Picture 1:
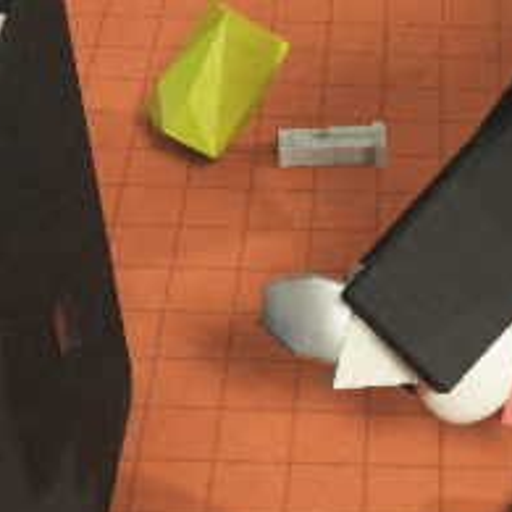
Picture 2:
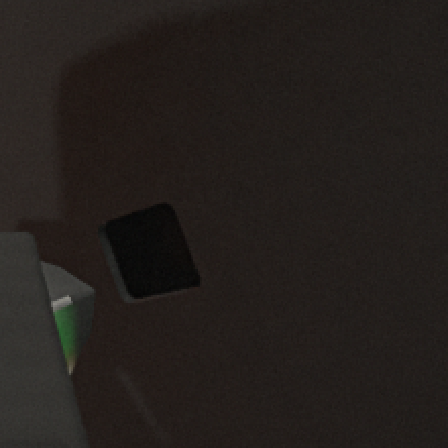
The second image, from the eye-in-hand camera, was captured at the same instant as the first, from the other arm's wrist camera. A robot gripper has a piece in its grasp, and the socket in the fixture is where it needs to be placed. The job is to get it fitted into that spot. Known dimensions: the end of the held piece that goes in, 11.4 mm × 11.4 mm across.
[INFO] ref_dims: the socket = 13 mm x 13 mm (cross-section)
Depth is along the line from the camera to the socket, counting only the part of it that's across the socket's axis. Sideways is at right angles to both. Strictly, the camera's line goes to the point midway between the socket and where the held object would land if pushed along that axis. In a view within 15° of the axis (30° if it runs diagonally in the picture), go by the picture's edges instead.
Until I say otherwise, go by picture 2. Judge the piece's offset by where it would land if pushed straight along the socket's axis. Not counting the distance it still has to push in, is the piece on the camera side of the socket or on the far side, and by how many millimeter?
On the camera side, 7.4 mm.
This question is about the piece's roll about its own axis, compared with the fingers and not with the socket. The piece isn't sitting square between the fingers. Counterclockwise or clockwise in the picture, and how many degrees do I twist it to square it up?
Clockwise, 6°
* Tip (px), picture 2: [73, 300]
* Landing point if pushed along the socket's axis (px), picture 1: [57, 294]
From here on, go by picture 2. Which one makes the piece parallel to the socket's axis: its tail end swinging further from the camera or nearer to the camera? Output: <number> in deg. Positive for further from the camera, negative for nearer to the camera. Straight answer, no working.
-16
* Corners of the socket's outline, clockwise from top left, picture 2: [94, 225], [170, 198], [204, 288], [123, 305]
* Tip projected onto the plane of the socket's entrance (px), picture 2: [194, 240]
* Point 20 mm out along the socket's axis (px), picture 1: [206, 342]
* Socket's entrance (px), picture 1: [67, 337]
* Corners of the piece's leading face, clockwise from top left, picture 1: [264, 280], [266, 281], [257, 323], [255, 320]
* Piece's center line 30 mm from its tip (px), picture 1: [463, 356]
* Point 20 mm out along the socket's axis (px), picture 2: [65, 293]
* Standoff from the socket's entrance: 28.4 mm
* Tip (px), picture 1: [260, 301]
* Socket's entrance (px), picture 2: [145, 255]
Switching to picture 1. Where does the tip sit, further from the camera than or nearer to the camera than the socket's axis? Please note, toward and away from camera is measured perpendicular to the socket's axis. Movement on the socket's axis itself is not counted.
Nearer
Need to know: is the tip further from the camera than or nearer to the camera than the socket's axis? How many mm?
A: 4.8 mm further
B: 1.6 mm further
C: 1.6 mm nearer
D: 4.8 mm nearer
D
